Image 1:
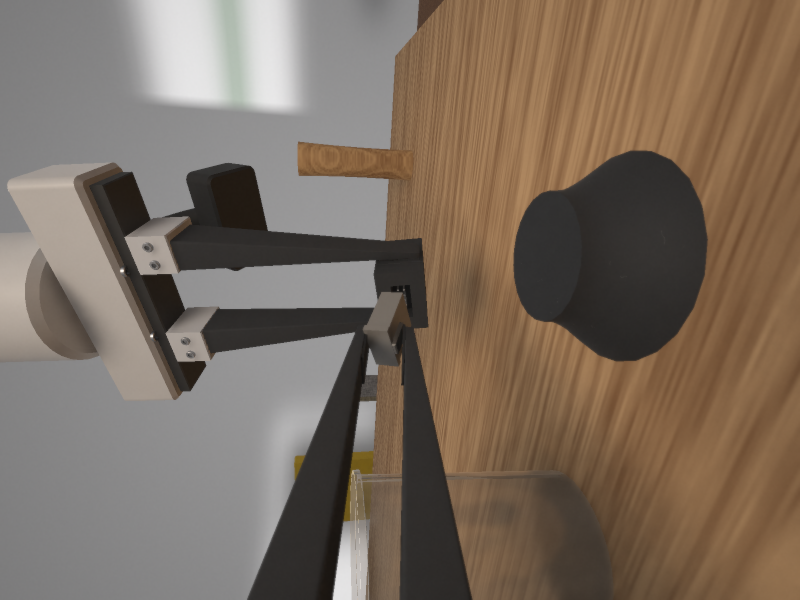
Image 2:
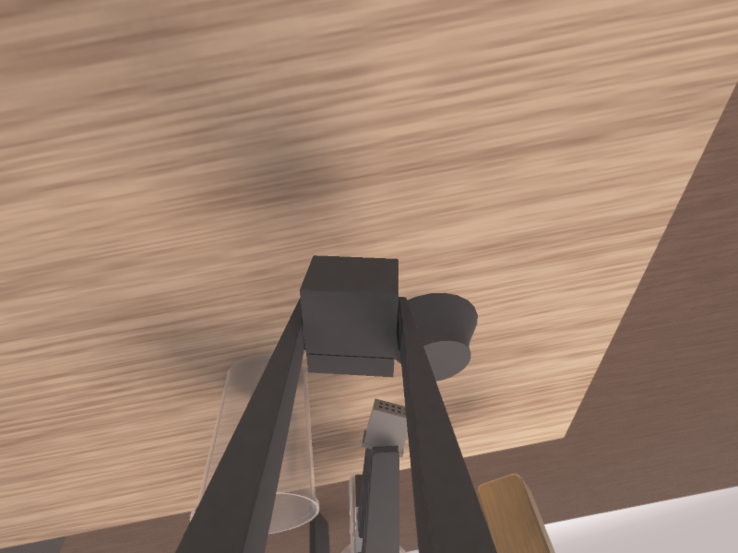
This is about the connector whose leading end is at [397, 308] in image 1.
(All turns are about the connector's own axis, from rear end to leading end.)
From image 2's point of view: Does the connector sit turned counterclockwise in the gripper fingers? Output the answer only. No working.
no

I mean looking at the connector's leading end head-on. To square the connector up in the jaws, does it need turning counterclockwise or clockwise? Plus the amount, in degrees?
counterclockwise, 14°

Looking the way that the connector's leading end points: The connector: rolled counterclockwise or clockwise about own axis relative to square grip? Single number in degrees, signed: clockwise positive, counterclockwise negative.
-14

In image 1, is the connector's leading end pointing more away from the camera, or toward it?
away
